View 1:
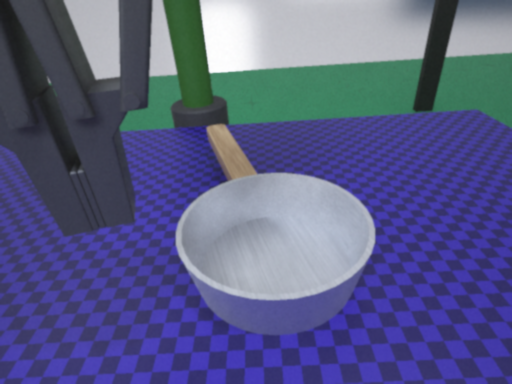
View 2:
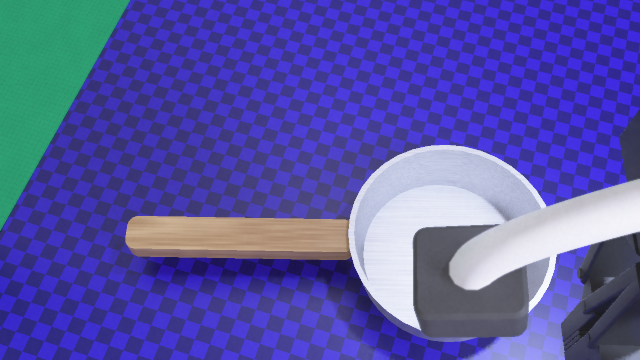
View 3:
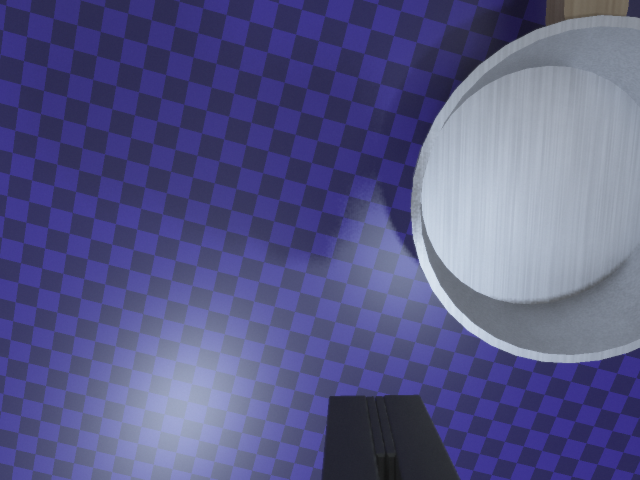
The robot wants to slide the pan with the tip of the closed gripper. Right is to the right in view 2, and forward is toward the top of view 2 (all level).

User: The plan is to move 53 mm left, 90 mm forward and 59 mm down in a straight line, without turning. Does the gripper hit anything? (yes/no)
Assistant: no
